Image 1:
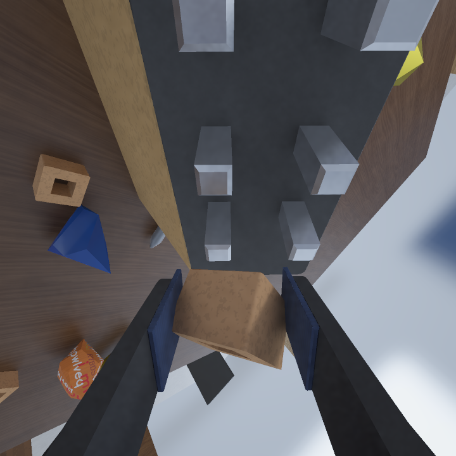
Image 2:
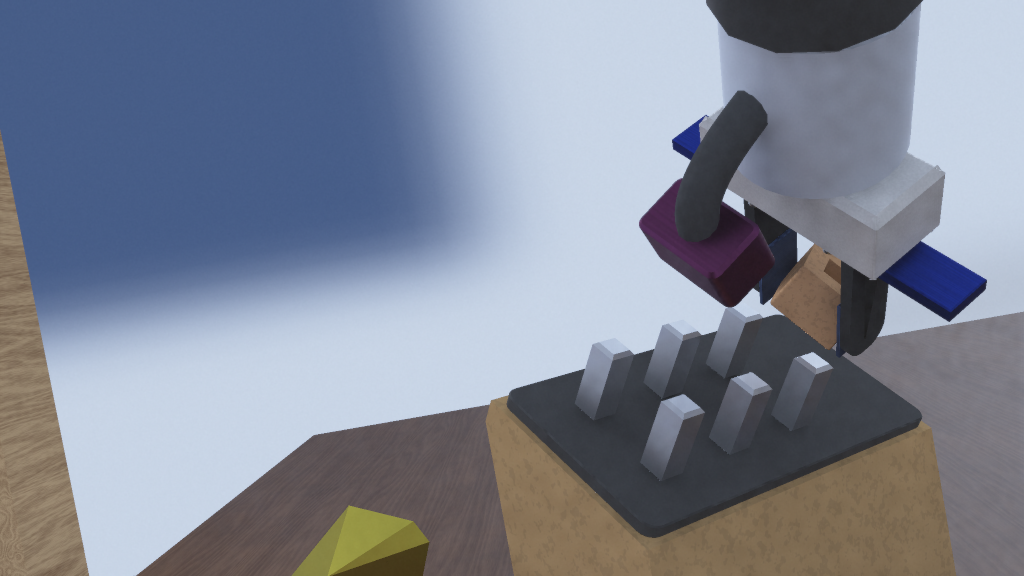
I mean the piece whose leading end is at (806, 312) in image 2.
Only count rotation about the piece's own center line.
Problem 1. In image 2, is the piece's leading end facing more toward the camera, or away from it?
away

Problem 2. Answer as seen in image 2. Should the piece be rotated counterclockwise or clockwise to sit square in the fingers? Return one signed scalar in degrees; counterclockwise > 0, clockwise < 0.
-28

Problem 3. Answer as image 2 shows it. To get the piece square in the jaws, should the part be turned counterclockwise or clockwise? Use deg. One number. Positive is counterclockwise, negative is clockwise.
-28
